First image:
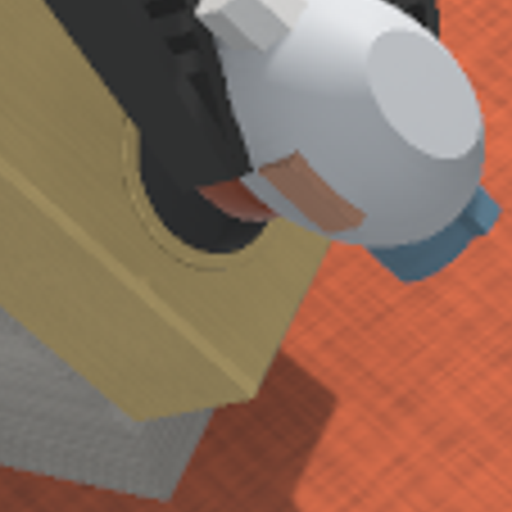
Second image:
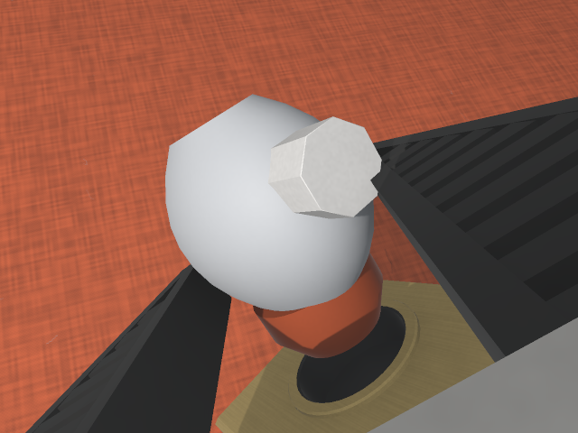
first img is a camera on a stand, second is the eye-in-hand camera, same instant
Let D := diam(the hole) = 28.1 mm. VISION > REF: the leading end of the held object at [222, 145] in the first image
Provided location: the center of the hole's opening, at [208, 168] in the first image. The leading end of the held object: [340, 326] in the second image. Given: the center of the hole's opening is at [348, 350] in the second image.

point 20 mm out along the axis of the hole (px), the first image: [289, 147]
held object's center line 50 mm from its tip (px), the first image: [419, 95]
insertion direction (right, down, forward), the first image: [-0.81, 0.11, 0.58]
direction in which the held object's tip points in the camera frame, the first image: [-0.77, 0.08, 0.63]
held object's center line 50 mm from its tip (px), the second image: [213, 125]
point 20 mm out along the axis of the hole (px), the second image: [299, 284]
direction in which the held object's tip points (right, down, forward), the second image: [0.51, 0.82, 0.26]
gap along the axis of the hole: 8.0 mm
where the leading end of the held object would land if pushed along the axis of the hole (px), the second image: [360, 352]
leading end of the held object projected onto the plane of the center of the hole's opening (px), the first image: [190, 154]
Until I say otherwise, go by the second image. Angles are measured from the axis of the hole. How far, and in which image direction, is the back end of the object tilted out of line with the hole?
4° to the right
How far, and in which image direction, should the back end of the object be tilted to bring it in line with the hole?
4° to the left
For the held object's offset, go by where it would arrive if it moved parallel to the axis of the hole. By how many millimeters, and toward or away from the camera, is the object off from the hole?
3.6 mm toward the camera.
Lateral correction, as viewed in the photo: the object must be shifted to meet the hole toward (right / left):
Left
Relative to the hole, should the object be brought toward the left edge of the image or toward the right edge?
It should be brought toward the left edge.
